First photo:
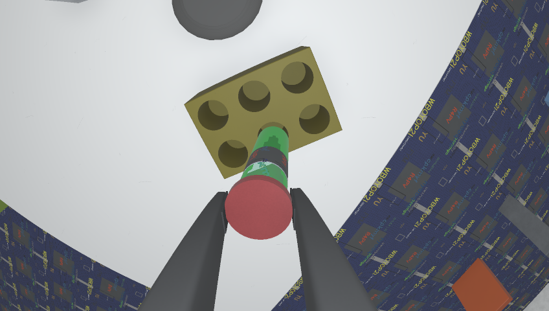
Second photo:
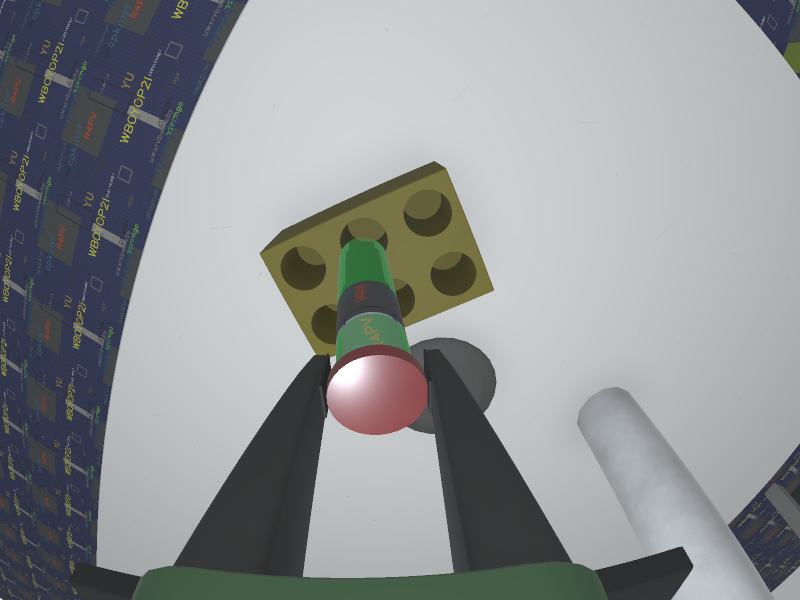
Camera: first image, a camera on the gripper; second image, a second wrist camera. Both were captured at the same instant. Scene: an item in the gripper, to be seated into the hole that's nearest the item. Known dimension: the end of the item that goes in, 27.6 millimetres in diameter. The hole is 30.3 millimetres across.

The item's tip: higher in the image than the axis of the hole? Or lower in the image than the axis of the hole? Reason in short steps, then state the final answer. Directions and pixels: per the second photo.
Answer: Tip at (362, 259), hole at (363, 241)
Gap along the axis ≈ 26.1 mm
Pushed straight in, it lands at (365, 247)
Its miss has a component of 6.9 px toward the bottom of the picture
Scale that way ≈ 1.53 px/mm
Offset = 6.9 / 1.53 = 4.5 mm
Answer: lower

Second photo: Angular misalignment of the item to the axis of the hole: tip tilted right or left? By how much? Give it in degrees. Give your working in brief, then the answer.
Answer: Tip at (362, 259)
50 mm back along its center line: (366, 296)
If it were straight, that would be at (357, 289)
The difference has a component of 8.7 px right
At about 2.11 px/mm, that's 8.7 / 2.11 = 4.1 mm
Its tail end leans asin(4.1 / 50) = 5° that way, so its tip points left
Answer: 5° left

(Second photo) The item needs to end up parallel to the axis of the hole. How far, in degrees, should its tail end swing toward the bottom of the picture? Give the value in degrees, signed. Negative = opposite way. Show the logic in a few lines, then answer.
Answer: Tip at (362, 259)
50 mm back along its center line: (366, 296)
If it were straight, that would be at (357, 289)
The difference has a component of 6.9 px toward the bottom of the picture
At about 1.98 px/mm, that's 6.9 / 1.98 = 3.5 mm
Its tail end leans asin(3.5 / 50) = 4° that way, so its tip points toward the top of the picture
Answer: -4
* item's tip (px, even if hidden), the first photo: (273, 141)
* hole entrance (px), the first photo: (273, 136)
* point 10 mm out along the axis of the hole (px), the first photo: (273, 140)
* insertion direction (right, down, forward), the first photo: [-0.03, -0.38, 0.93]
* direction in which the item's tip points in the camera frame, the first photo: [0.05, -0.31, 0.95]
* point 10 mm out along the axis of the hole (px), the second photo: (363, 245)
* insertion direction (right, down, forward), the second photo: [-0.03, -0.37, 0.93]
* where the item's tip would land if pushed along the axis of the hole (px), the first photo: (272, 132)

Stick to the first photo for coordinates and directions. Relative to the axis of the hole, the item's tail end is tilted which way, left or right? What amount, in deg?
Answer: 4° left

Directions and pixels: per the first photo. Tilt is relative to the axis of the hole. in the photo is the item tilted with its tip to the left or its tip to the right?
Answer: right
